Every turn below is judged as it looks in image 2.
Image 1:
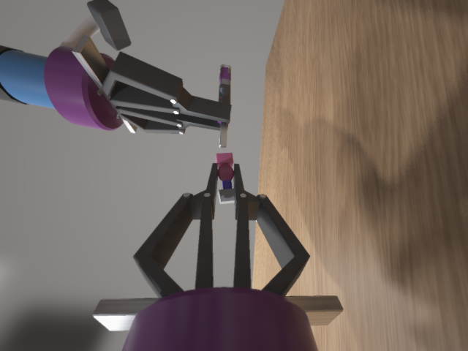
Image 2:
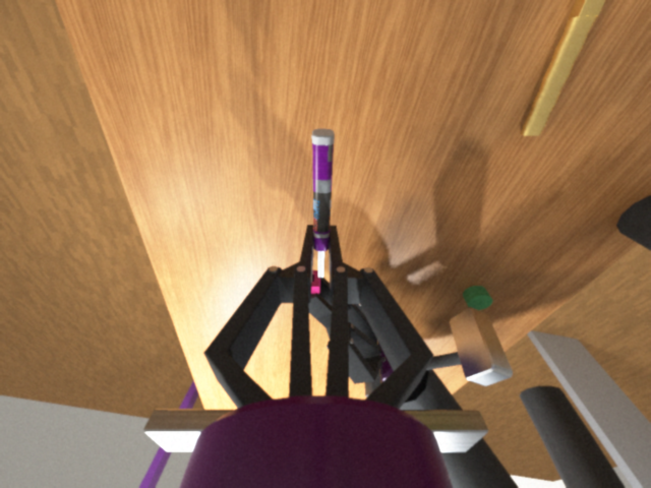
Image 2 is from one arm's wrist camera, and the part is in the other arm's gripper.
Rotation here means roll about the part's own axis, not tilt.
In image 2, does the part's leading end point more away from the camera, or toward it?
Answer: Toward

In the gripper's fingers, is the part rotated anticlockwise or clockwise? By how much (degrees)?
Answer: Anticlockwise, 5 deg
